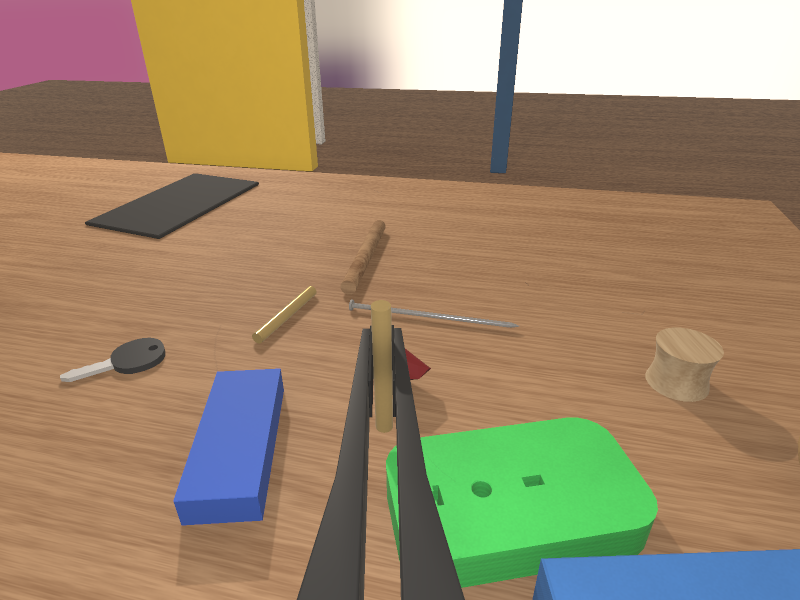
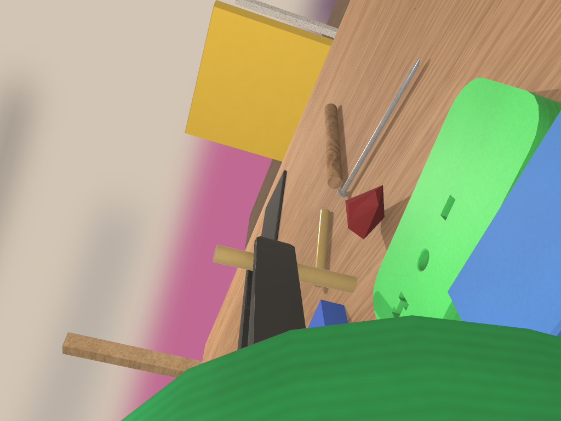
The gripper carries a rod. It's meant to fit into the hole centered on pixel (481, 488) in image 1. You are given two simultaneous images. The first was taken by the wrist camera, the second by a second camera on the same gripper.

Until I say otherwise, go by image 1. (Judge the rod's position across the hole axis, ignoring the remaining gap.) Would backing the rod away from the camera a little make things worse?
Yes
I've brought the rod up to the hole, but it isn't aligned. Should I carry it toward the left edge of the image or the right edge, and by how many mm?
The right edge, 29.8 mm
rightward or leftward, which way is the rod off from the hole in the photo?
leftward
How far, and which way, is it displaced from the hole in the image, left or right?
29.8 mm left
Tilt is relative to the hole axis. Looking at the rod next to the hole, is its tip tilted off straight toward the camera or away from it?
Its tip is tilted off away from the camera.
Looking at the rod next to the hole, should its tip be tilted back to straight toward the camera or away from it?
Its tip should be tilted back toward the camera.
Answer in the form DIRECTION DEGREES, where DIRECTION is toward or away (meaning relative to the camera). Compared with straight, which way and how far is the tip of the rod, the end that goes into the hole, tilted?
away 3
